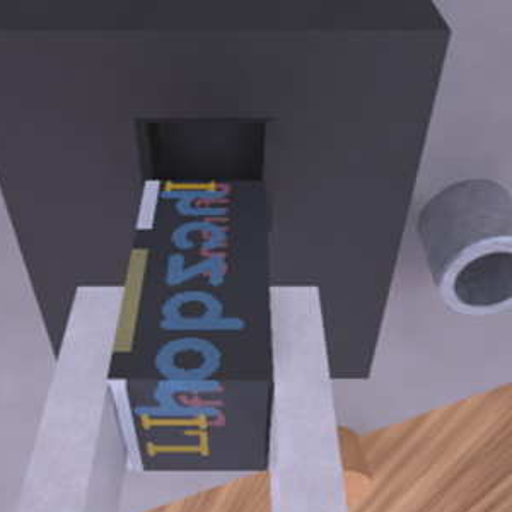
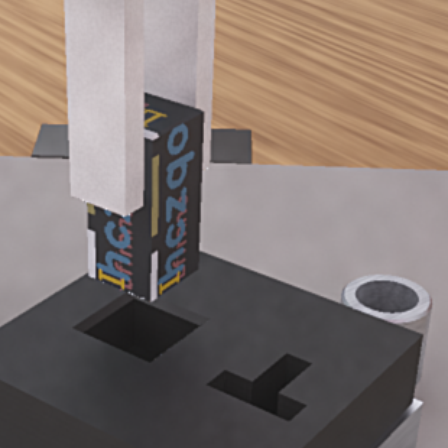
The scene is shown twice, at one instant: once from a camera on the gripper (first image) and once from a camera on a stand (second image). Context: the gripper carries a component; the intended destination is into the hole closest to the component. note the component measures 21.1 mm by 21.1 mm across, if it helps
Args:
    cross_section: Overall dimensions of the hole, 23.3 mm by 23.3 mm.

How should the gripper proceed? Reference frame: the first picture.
It's lined up and straight, so guide it straight in.
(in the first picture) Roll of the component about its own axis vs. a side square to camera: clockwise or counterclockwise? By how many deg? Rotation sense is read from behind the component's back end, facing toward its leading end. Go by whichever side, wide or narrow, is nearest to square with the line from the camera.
counterclockwise, 5.2 degrees
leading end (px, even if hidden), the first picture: (207, 227)
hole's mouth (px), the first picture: (207, 180)
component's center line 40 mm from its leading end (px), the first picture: (196, 392)
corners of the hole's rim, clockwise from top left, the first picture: (145, 128), (265, 128), (262, 227), (157, 227)
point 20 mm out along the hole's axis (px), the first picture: (204, 239)
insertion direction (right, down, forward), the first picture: [0.00, -0.72, 0.69]
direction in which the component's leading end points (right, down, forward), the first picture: [0.01, -0.73, 0.68]
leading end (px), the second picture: (143, 274)
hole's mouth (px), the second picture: (141, 323)
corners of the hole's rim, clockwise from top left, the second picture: (81, 327), (134, 292), (200, 319), (148, 356)
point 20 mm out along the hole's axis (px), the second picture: (141, 260)
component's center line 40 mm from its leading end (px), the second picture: (144, 138)
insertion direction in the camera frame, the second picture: [0.00, 0.84, 0.55]
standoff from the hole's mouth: 15.5 mm
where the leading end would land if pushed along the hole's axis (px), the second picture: (143, 323)
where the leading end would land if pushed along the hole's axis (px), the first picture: (210, 182)
